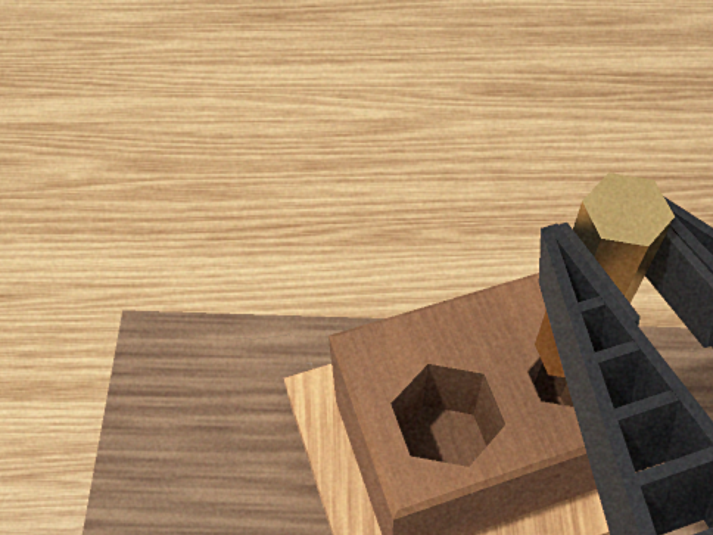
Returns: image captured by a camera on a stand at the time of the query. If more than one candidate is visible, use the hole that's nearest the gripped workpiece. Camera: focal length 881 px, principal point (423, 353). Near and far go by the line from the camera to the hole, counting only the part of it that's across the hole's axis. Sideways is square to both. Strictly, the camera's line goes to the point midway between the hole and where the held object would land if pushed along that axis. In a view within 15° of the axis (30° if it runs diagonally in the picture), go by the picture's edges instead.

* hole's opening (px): (561, 377)
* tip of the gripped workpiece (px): (569, 350)
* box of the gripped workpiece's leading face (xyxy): [536, 322, 601, 380]
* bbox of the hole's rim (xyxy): [529, 349, 592, 406]
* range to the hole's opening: 24.3 cm
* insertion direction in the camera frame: [-0.04, 0.43, 0.90]
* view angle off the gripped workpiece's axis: 28 deg
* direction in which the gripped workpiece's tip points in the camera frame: [-0.03, 0.43, 0.90]
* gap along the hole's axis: 13.8 mm
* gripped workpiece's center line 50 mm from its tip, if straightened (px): (615, 246)
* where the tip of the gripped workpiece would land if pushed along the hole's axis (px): (559, 372)
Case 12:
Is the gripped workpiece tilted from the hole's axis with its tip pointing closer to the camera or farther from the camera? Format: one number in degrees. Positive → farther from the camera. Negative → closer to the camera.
1
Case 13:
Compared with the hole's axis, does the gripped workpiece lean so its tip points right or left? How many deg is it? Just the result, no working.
right, 1 deg
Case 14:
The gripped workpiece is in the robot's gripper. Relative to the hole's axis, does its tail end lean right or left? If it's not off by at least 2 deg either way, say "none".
none
